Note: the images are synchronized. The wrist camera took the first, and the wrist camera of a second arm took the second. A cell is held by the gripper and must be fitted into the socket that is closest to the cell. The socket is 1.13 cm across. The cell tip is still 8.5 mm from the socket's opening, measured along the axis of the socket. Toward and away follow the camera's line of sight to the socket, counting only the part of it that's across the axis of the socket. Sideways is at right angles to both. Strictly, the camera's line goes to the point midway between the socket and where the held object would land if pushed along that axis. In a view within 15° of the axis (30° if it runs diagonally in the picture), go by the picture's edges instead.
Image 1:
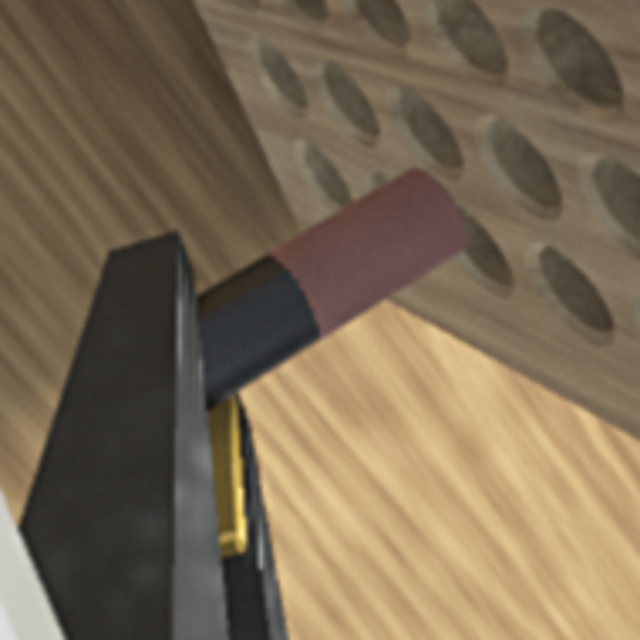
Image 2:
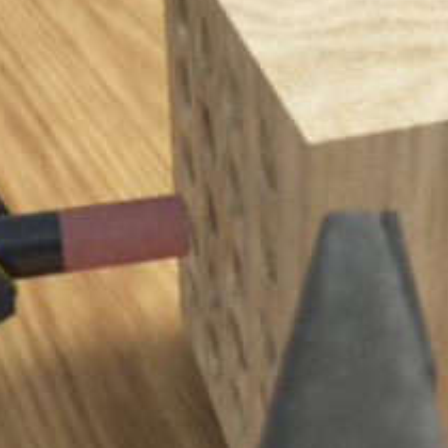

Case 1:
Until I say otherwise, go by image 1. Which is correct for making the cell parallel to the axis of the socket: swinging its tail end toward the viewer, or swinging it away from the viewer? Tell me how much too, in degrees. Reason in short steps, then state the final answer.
If it were straight, the cell would be seen about 68° from end-on
It's seen about 65° from end-on
Its tail end leans 68 - 65 = 3° toward the viewer, so its tip points away from the viewer
Answer: Away, 3°
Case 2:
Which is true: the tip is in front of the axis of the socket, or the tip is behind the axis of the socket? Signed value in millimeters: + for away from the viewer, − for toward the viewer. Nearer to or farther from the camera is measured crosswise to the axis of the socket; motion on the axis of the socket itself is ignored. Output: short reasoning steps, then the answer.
Image 1: tip at (437, 208), socket at (517, 168)
Image 2: tip at (185, 224), socket at (232, 187)
Let g be the gap along the axis, d the offset away from image 1's camera, and s the offset downward in image 1
s ≈ -1.6 mm
In image 1 it looks 9.6 mm out along the axis: 0.9 g + 0.43 d = 9.6
In image 2 it looks 4.5 mm across the axis (down is positive): 1.0 d + 0.04 s = 4.5
Solving: g = 8.5 mm, d = 4.6 mm
Answer: 4.6
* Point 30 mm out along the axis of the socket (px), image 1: (304, 328)
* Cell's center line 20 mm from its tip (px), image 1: (289, 299)
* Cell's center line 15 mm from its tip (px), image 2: (93, 236)
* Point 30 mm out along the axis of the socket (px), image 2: (50, 220)
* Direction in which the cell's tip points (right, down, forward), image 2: [0.98, -0.11, 0.18]
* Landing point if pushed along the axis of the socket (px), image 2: (234, 214)
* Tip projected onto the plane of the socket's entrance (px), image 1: (494, 166)
